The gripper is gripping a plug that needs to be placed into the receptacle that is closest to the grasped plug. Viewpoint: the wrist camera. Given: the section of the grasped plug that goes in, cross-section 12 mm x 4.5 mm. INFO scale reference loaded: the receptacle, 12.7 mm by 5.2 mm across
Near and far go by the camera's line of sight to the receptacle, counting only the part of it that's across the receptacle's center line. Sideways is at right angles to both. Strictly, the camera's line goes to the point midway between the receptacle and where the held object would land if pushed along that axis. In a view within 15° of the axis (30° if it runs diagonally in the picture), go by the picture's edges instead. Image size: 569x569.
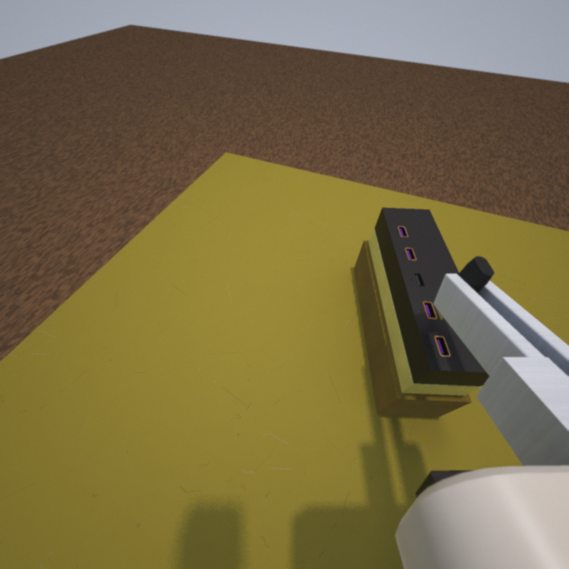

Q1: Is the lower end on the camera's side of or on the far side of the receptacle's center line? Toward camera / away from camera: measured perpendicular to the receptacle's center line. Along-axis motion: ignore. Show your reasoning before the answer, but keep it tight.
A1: Lower end at [440, 312], receptacle at [429, 310]
Gap along the axis ≈ 12.0 mm
Pushed straight in, it lands at [432, 321]
Its miss has a component of 8.0 px towards the camera
Scale that way ≈ 1.11 px/mm
Offset = 8.0 / 1.11 = 7.2 mm
So: camera's side
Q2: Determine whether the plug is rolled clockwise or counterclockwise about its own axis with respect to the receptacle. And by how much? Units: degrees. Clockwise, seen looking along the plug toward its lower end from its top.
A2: 3° counterclockwise
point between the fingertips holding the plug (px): [456, 289]
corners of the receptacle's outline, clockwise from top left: [423, 302], [430, 302], [436, 318], [428, 317]
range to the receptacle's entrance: 21.5 cm
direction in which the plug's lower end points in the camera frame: [-0.02, 0.61, 0.79]
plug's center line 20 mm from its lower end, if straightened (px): [457, 294]
